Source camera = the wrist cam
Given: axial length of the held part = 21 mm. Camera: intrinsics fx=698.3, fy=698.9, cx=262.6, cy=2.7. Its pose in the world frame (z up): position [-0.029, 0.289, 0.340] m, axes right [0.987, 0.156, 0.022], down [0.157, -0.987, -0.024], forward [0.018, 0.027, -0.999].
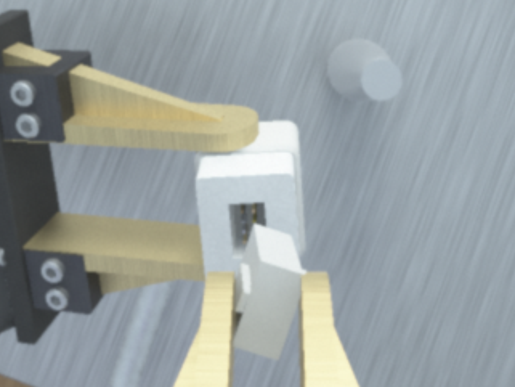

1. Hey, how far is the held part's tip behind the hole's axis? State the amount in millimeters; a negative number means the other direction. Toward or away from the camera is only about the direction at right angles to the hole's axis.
-3.7
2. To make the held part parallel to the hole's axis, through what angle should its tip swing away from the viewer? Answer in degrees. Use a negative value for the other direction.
-14.2
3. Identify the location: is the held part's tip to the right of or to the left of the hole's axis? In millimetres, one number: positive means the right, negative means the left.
2.9
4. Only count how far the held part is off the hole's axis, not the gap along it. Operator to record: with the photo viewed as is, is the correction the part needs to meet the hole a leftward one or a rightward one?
Leftward
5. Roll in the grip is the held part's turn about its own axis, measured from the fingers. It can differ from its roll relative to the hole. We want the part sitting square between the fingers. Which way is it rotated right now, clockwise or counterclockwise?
Right now it's rotated clockwise, by 18.7°.
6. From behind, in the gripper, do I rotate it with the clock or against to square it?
against
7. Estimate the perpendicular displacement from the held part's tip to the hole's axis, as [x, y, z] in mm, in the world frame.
[-2.5, -3.8, -1.1]
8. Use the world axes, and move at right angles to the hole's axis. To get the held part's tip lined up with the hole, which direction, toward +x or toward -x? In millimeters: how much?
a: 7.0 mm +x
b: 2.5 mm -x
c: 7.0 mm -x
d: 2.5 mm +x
b
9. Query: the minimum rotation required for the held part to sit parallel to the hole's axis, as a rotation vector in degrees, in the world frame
[15, -3, -1]
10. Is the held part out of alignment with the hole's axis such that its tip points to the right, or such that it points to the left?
left
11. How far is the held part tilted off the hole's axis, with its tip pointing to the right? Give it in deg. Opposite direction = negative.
-4.3
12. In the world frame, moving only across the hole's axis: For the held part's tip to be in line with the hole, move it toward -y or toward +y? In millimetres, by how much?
3.8 mm -y
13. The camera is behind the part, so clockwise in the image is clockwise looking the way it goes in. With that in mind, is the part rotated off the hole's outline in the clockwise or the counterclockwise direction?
It's rotated off in the clockwise direction.
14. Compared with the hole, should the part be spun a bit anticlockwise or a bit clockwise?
anticlockwise
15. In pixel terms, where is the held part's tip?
[261, 261]
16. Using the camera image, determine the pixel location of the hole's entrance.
[248, 230]
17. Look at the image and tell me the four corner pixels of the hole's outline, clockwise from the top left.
[228, 204], [264, 202], [268, 256], [233, 258]
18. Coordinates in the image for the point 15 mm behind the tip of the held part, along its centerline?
[267, 294]
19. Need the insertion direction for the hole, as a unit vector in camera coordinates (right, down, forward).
[0.02, -0.25, 0.97]
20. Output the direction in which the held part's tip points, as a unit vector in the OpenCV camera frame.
[-0.07, -0.01, 1.00]
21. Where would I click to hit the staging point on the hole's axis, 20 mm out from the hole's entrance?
[244, 290]
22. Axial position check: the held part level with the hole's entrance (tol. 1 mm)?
no
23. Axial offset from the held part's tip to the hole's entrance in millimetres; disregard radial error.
15.8 mm
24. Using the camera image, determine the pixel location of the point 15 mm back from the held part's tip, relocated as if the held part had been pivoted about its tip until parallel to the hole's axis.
[259, 314]
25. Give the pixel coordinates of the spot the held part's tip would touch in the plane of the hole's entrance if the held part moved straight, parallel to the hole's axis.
[263, 216]
